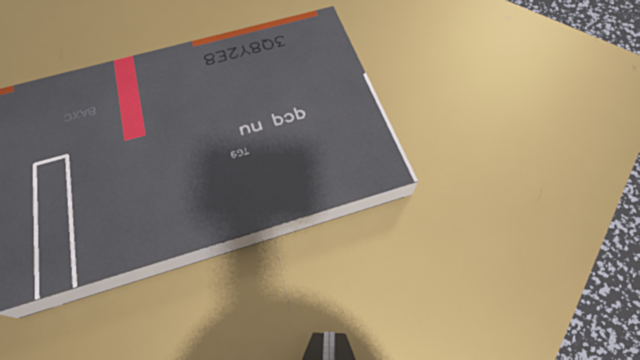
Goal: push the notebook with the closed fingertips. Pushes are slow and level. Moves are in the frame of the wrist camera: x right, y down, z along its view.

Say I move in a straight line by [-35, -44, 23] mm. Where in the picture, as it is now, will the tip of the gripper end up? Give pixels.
[219, 186]

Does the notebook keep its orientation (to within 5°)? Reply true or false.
true
